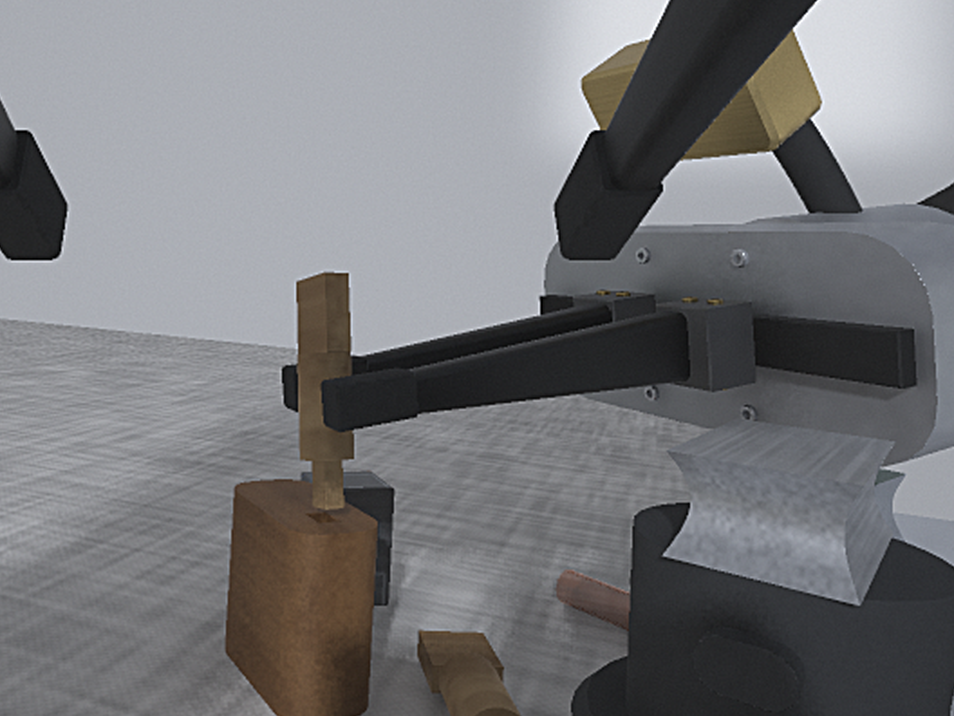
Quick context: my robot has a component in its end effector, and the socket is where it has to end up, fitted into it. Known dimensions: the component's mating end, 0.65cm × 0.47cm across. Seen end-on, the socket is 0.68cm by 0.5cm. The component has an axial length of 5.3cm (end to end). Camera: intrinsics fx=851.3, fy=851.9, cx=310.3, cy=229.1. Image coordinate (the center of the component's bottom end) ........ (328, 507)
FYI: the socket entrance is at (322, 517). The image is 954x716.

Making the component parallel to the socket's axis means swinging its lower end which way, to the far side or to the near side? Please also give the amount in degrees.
9° to the far side
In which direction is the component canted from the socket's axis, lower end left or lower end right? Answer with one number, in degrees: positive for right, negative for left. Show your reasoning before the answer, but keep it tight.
Lower end at (328, 507)
50 mm back along its center line: (322, 288)
If it were straight, that would be at (340, 287)
The difference has a component of 18.7 px left
At about 4.27 px/mm, that's 18.7 / 4.27 = 4.4 mm
Its rear end leans asin(4.4 / 50) = 5° that way, so its lower end points right
So: 5
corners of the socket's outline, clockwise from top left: (306, 513), (325, 512), (339, 520), (319, 522)
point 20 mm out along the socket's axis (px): (327, 429)
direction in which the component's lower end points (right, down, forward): [0.03, 0.98, -0.19]
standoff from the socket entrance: 3.0 mm
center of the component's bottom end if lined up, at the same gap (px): (323, 504)
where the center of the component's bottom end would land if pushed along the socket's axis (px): (327, 520)
